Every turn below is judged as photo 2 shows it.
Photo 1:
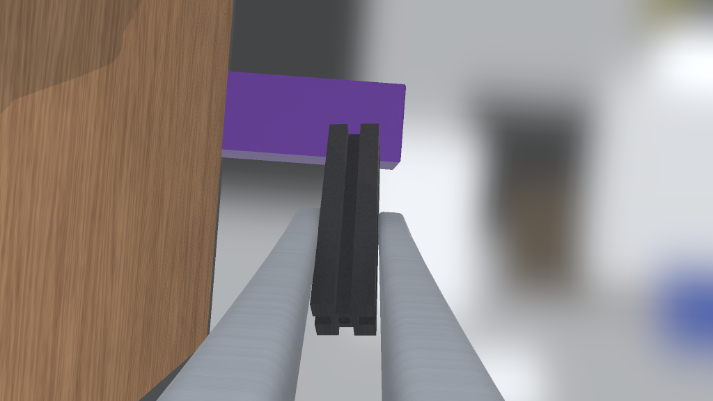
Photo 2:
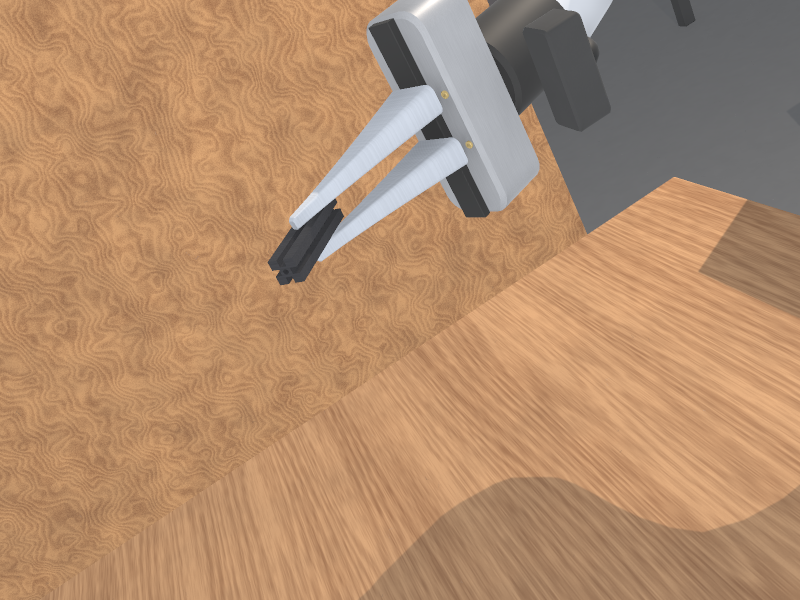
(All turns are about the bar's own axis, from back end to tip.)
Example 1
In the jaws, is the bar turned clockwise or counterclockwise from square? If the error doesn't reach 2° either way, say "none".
clockwise

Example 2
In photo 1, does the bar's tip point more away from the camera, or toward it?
away

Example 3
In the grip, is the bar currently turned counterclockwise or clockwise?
clockwise
